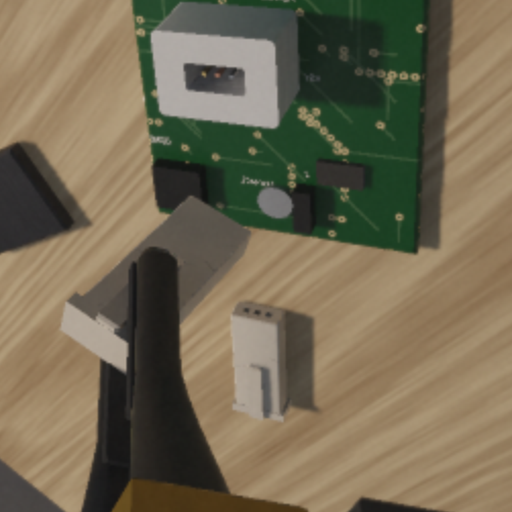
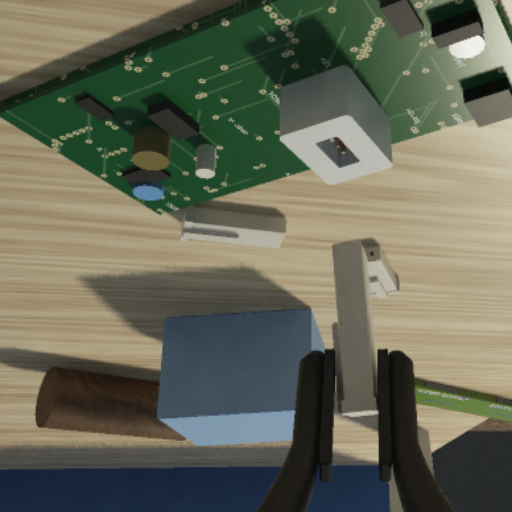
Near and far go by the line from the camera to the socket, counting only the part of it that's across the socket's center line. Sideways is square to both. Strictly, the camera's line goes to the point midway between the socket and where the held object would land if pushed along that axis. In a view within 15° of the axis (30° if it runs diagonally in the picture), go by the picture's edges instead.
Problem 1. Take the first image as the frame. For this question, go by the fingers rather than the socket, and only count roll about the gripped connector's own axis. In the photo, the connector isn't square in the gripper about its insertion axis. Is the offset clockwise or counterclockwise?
Counterclockwise

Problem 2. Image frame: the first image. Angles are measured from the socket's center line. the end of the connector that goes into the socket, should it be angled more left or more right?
left

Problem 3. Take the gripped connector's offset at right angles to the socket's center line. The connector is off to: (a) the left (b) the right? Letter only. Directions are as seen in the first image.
b

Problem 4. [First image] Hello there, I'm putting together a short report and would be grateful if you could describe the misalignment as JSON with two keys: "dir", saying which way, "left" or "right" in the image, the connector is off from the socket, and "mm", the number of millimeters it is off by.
{"dir": "right", "mm": 13.0}

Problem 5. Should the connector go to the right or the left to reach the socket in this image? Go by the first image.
The left

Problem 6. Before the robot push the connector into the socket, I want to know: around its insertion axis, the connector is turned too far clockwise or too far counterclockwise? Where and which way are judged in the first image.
Too far clockwise

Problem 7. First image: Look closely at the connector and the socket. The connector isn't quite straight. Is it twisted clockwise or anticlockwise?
clockwise
